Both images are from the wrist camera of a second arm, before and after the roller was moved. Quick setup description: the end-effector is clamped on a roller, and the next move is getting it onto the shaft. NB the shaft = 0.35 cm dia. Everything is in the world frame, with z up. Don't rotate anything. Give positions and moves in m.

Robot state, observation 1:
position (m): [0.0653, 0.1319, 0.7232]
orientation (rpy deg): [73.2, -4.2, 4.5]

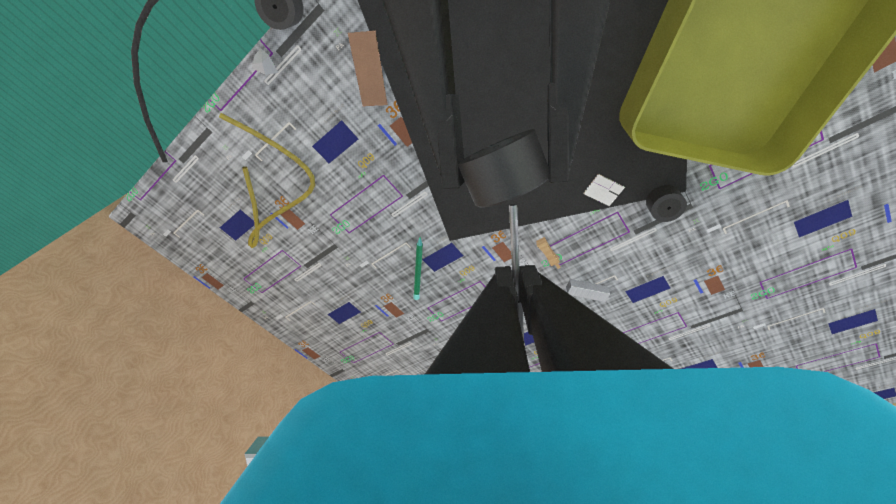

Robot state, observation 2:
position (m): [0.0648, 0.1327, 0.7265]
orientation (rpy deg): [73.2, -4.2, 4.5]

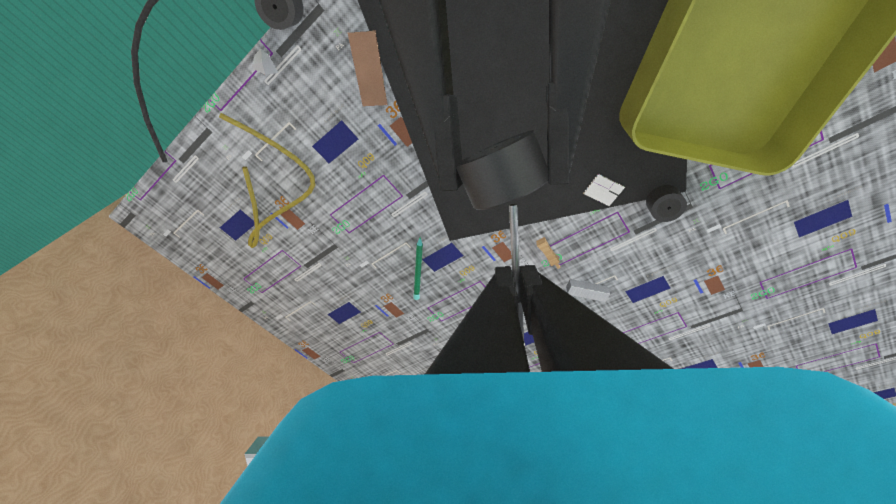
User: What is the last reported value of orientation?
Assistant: [73.2, -4.2, 4.5]
